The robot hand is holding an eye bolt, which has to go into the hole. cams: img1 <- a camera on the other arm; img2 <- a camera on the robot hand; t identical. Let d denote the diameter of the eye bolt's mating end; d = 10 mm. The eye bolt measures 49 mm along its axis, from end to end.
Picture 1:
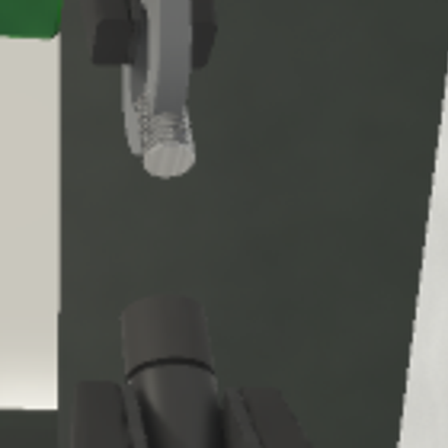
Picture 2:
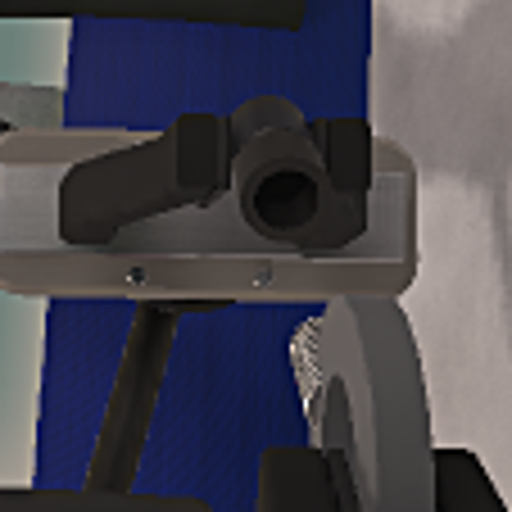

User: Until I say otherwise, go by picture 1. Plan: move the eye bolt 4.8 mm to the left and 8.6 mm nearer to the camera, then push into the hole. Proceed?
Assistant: No. That move goes the wrong way. Shift the eye bolt 4.8 mm to the left and 8.6 mm further from the camera. Then guide it straight in.
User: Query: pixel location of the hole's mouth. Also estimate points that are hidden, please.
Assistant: (162, 316)
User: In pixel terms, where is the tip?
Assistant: (169, 161)
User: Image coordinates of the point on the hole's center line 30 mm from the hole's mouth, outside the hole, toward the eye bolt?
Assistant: (146, 181)
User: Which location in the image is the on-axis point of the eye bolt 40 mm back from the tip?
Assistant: (147, 21)
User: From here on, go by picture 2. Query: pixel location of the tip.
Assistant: (325, 346)
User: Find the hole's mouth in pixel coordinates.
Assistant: (286, 200)
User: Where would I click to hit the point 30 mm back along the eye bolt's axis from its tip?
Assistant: (365, 479)
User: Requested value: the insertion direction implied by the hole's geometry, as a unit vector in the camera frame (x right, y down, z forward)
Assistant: [-0.01, -0.36, 0.93]
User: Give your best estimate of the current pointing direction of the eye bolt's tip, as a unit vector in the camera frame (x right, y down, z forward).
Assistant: [0.00, -0.35, 0.94]
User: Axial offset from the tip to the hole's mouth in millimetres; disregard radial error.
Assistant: 27.3 mm
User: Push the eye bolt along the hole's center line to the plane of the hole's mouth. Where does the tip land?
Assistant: (298, 255)
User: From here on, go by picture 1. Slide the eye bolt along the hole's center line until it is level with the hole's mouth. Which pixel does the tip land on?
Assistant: (187, 288)
